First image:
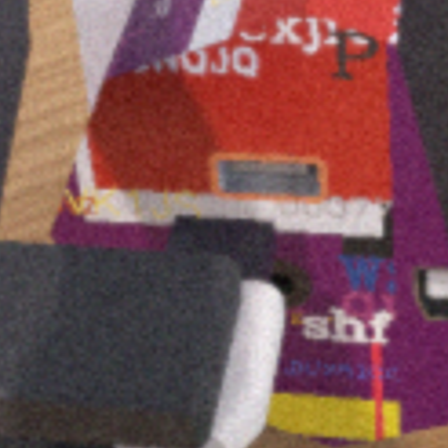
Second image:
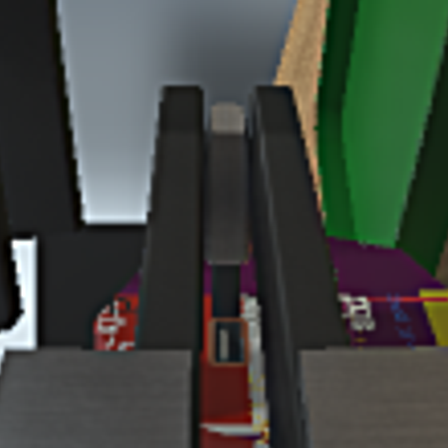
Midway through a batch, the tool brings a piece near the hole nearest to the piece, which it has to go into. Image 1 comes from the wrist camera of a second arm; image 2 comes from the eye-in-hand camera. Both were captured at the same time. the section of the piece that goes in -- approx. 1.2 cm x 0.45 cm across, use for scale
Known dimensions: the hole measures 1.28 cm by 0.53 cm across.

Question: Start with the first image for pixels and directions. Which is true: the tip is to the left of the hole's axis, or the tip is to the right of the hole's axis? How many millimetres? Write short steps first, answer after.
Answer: Tip at (226, 230), hole at (268, 177)
Gap along the axis ≈ 11.2 mm
Pushed straight in, it lands at (241, 171)
Its miss has a component of 28.0 px left
Scale that way ≈ 8.04 px/mm
Offset = 28.0 / 8.04 = 3.5 mm
=> Left, 3.5 mm

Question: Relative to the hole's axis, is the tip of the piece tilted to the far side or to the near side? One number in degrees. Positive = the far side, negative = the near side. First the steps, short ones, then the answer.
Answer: Tip at (226, 230)
10 mm back along its center line: (211, 289)
If it were straight, that would be at (211, 289)
The difference has a component of 0.0 px to the near side
At about 6.41 px/mm, that's 0.0 / 6.41 = 0.0 mm
Its back end leans asin(0.0 / 10) = 0° that way
=> 0
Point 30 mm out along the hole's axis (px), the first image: (228, 353)
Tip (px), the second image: (225, 299)
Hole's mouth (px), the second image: (228, 341)
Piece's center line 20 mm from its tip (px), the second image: (226, 195)
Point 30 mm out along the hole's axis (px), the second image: (231, 192)
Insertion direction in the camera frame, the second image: [0.00, 0.90, 0.43]
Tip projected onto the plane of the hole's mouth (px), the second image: (224, 352)

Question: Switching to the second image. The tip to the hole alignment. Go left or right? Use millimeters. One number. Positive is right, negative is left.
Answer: 0.7

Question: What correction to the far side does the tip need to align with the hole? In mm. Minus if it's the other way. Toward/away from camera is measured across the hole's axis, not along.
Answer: 3.4

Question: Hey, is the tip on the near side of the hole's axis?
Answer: Yes
